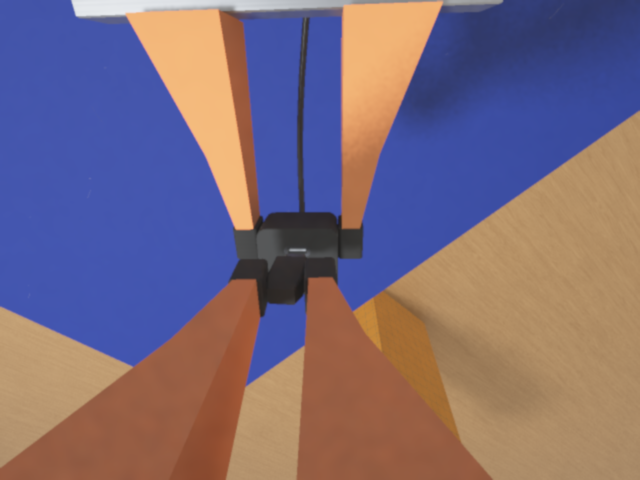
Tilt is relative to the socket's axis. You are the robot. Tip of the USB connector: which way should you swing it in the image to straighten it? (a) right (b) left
b
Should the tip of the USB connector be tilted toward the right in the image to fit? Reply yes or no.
no
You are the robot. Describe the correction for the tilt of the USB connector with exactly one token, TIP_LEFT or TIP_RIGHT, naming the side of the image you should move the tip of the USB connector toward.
TIP_LEFT
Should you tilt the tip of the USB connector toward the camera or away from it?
away
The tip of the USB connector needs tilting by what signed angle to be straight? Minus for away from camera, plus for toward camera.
-2.8°
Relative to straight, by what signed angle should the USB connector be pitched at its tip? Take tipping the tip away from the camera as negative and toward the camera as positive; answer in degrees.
-2.8°
